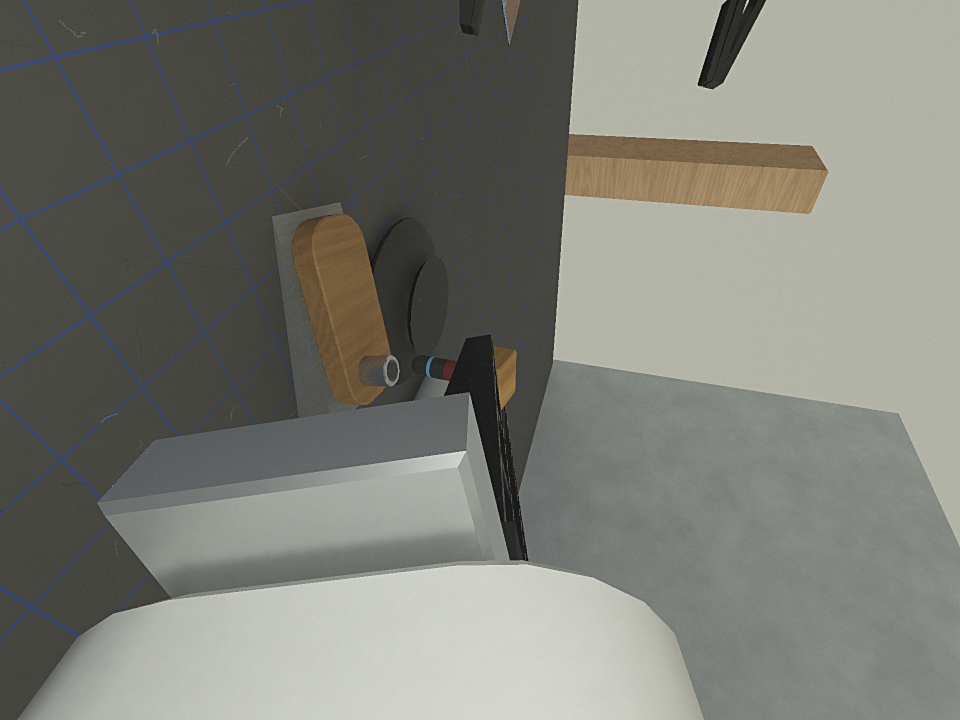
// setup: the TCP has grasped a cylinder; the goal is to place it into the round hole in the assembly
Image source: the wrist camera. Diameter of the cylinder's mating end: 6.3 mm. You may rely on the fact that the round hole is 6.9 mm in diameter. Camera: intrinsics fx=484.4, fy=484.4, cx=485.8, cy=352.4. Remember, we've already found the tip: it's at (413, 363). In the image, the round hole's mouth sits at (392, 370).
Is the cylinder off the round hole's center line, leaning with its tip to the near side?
no
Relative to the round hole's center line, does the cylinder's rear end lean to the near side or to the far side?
near side
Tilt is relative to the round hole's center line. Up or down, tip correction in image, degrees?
Down 11°
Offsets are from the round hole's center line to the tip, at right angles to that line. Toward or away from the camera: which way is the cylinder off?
Away from the camera
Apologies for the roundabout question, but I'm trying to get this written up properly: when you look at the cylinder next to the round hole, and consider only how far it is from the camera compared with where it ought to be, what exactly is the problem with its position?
It's too far from the camera
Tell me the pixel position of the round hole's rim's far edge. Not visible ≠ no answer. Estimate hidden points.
(397, 370)
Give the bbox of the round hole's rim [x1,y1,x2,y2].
[386, 359, 397, 381]
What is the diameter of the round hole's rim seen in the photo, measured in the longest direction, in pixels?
23 px
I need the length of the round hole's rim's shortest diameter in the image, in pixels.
11 px
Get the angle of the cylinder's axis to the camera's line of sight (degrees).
62°
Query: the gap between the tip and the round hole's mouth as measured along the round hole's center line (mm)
6.0 mm
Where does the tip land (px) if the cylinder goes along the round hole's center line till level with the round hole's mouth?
(395, 363)
